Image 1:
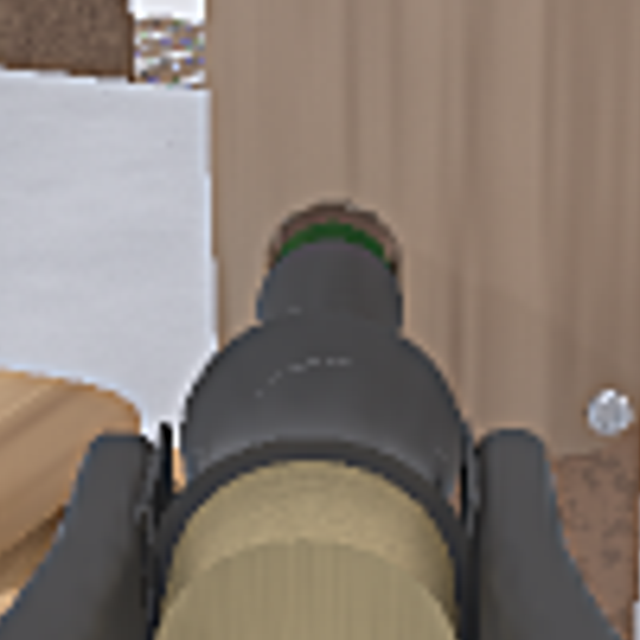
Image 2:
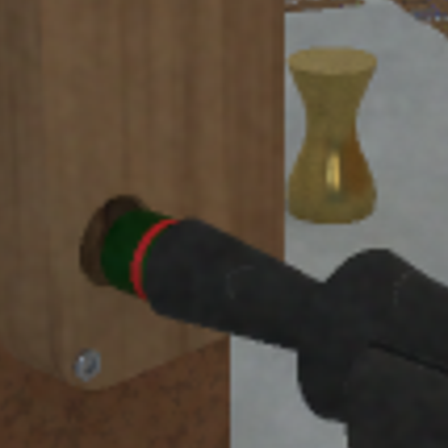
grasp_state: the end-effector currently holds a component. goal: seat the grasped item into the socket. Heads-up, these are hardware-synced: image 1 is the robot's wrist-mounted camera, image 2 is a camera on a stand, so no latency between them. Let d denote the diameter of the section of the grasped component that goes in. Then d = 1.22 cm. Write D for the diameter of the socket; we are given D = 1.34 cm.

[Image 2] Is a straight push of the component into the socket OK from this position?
Yes. It's lined up and straight, so guide it straight in.
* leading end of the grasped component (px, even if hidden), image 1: (333, 276)
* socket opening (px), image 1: (333, 268)
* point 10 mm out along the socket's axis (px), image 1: (331, 300)
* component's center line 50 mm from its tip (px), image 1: (318, 487)
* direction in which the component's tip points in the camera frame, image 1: [0.00, -0.35, 0.94]
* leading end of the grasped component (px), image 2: (131, 248)
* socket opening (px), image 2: (117, 243)
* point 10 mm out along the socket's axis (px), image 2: (166, 262)
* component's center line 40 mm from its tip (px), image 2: (345, 330)
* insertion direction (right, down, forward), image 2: [-0.67, -0.25, 0.70]
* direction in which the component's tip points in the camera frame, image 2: [-0.67, -0.25, 0.70]
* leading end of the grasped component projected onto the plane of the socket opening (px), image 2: (117, 243)
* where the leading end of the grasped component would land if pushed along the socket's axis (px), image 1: (333, 268)
